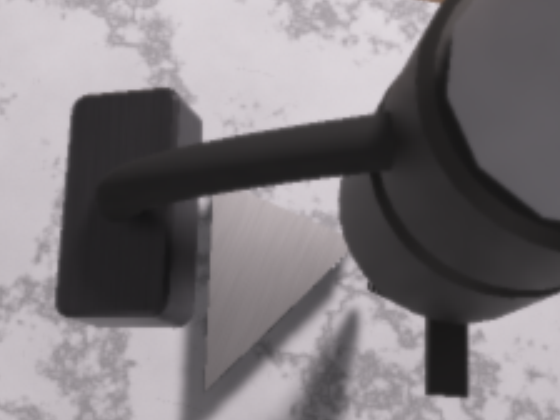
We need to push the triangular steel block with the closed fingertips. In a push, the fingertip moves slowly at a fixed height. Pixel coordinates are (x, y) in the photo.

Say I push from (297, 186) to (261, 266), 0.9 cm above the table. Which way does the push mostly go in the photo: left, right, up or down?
down

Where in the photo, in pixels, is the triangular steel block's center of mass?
(257, 273)

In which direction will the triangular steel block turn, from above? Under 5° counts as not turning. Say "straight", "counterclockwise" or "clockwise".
straight
